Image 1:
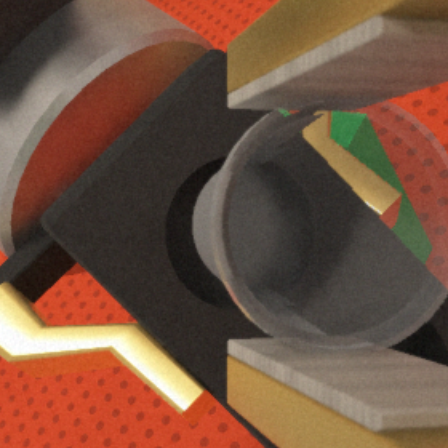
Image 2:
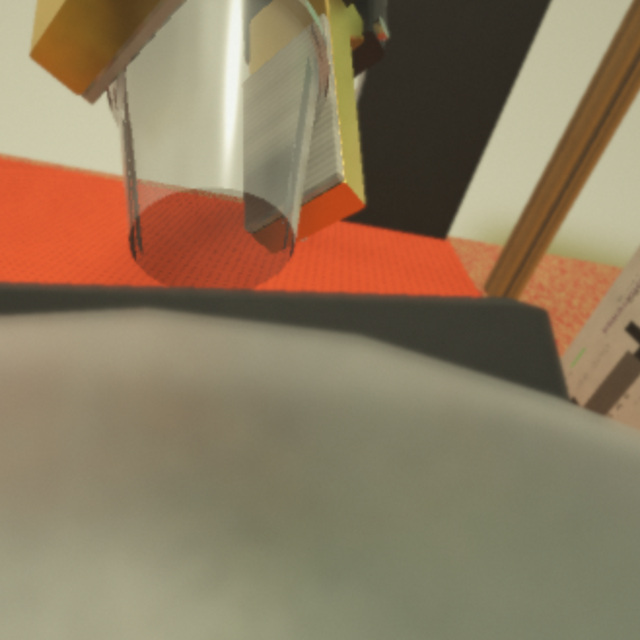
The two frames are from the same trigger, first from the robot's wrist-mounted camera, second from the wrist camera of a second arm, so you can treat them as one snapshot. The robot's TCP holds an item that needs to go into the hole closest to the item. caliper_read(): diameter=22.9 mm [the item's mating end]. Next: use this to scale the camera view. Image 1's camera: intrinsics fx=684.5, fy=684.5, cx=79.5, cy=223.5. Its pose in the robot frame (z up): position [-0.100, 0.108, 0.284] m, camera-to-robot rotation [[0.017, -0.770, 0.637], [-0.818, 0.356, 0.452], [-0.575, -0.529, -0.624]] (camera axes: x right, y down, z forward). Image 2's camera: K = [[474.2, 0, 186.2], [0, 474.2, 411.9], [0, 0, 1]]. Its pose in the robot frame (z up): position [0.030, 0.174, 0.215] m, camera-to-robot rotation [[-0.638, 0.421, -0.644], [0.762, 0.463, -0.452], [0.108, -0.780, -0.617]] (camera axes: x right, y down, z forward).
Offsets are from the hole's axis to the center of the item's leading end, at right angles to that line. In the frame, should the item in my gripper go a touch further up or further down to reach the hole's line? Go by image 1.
down
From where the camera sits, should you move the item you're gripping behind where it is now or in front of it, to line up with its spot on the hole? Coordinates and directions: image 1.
Behind
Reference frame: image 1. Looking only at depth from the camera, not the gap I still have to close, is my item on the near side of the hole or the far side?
It's on the near side.
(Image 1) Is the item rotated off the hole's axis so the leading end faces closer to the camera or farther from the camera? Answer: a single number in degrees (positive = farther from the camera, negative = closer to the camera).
+1
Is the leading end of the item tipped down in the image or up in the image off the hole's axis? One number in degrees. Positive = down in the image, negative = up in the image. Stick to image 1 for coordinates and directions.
0
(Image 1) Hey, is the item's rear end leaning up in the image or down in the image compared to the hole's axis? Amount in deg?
0°
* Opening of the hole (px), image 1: (241, 233)
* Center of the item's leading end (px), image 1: (256, 224)
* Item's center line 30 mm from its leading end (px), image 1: (343, 223)
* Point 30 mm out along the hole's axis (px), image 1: (309, 235)
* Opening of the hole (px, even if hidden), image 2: (184, 412)
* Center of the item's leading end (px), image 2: (211, 249)
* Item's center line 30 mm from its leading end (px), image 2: (216, 90)
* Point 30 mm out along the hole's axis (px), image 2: (191, 229)
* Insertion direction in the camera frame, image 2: [-0.03, 0.94, -0.33]
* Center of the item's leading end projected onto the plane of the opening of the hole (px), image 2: (208, 398)
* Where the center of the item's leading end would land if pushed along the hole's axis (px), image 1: (214, 224)
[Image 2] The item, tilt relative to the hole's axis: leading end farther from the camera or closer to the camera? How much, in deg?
Farther, 1°
